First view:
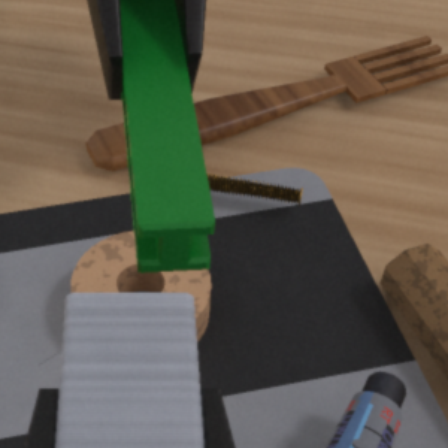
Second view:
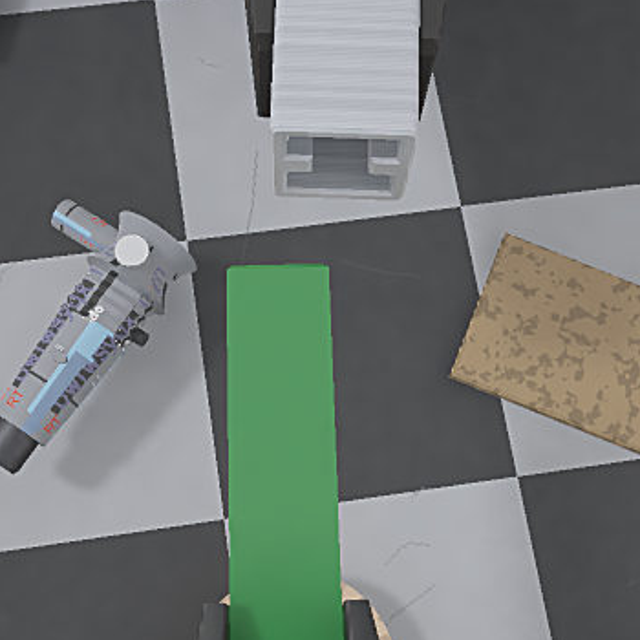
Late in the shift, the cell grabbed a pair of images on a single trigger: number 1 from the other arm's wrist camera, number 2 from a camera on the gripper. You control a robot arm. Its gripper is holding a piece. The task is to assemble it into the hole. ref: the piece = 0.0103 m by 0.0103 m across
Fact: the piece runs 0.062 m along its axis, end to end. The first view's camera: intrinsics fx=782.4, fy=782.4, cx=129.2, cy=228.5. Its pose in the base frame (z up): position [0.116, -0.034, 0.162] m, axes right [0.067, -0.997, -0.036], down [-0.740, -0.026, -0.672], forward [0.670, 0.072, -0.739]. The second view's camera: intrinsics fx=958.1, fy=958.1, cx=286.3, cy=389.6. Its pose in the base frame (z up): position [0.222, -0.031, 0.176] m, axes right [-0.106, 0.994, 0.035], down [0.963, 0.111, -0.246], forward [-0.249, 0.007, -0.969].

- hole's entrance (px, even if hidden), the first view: (129, 327)
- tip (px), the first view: (175, 250)
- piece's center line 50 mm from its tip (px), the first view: (146, 36)
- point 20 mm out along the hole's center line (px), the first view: (129, 209)
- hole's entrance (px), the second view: (340, 168)
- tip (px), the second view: (277, 281)
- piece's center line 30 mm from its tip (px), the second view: (285, 568)
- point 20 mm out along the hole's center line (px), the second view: (335, 343)
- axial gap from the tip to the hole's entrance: 13.1 mm
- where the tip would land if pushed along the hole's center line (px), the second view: (282, 169)
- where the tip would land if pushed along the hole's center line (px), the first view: (179, 330)
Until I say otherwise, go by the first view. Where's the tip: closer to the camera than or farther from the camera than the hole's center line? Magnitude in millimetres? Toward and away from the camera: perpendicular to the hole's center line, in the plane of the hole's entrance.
farther, 1.0 mm
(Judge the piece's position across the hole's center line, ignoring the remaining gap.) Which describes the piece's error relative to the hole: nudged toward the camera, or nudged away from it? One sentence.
It's nudged away from the camera.
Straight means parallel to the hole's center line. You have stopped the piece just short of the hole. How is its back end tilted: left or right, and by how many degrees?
Left, 4°
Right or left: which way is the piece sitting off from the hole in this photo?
right
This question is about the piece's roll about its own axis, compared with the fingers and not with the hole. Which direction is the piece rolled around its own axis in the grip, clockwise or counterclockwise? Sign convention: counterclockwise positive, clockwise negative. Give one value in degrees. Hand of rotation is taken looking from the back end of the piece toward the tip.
0
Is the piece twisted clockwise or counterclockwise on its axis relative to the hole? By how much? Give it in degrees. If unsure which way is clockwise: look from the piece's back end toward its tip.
0 deg
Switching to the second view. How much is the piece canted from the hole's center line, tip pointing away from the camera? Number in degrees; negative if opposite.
0
